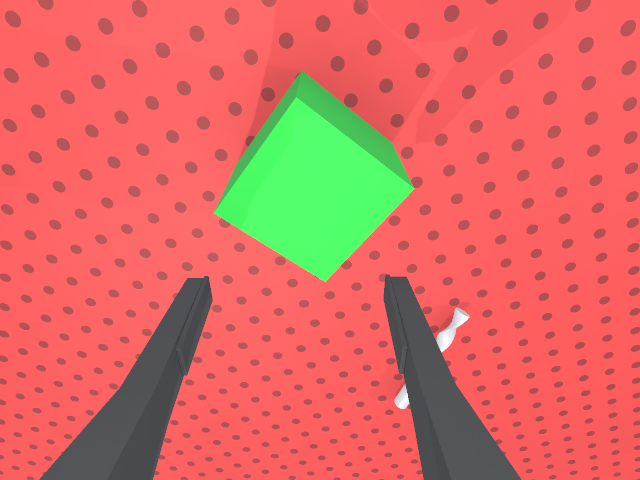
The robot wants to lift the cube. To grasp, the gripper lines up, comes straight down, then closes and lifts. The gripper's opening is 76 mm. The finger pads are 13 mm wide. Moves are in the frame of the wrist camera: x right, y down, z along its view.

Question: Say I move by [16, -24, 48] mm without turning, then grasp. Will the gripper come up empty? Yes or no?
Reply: Yes

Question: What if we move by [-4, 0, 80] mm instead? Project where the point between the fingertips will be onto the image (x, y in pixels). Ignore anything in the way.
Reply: [297, 272]

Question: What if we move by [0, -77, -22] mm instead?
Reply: [294, 93]
